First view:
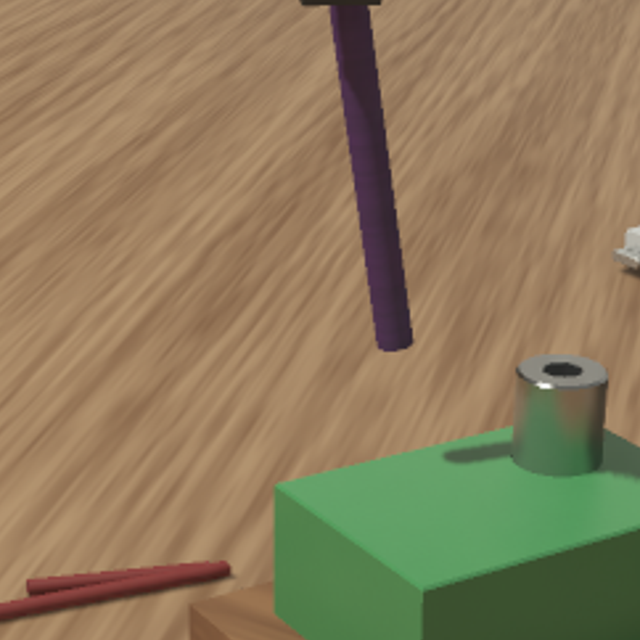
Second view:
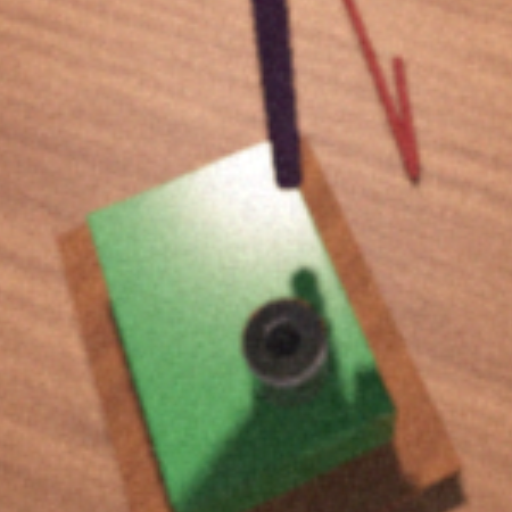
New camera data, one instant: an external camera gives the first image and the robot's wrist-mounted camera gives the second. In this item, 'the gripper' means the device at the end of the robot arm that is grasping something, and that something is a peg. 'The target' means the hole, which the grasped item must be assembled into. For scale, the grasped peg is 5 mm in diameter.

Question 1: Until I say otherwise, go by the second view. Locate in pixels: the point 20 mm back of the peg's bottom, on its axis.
(279, 98)
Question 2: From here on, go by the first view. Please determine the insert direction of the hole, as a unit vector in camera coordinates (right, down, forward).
[-0.03, 0.90, 0.44]
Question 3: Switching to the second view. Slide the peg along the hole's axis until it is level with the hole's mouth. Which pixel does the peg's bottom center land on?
(289, 192)
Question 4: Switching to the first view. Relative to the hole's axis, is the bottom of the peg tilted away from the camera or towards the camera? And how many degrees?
2.0° away
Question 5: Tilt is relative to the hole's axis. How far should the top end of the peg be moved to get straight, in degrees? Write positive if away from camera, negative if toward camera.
+2.0°
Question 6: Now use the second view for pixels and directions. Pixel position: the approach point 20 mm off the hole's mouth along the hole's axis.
(272, 292)
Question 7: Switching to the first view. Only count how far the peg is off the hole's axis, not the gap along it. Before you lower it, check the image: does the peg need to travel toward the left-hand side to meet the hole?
No
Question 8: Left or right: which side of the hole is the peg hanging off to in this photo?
left
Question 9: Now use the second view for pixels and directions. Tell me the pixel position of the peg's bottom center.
(287, 179)
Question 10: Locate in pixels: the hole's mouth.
(283, 339)
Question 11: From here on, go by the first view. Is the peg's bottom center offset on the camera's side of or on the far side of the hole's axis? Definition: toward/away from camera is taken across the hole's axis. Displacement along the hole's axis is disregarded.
camera's side
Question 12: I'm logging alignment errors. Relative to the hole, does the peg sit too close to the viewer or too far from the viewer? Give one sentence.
It sits too close to the viewer.
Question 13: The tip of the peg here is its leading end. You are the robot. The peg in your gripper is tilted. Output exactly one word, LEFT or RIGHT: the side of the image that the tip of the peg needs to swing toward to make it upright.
LEFT
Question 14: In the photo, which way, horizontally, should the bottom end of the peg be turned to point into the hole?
Left
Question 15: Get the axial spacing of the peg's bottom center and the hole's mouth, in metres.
0.0045
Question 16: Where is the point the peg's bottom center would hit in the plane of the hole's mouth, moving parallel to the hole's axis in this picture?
(394, 375)
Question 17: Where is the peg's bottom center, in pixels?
(395, 344)
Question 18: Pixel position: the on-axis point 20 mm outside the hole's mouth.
(571, 228)
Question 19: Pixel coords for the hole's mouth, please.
(562, 369)
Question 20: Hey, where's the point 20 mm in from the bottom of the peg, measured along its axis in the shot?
(375, 201)
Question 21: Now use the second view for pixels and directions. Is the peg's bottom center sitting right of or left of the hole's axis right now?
right
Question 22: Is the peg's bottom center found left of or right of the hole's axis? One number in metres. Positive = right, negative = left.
0.0049
